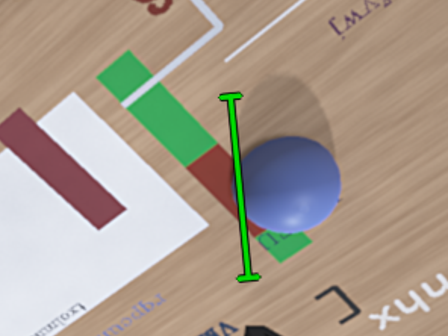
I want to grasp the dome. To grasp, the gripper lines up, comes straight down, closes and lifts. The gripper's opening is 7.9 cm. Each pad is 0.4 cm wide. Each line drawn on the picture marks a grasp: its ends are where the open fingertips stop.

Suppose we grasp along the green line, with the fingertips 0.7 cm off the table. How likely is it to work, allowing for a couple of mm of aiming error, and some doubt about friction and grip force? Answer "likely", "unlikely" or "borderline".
unlikely
